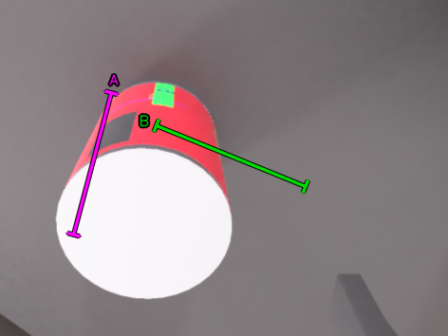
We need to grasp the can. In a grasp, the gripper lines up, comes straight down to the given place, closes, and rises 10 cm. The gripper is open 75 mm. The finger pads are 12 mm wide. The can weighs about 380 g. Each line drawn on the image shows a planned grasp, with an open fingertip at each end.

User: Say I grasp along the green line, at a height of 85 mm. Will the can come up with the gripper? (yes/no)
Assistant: no
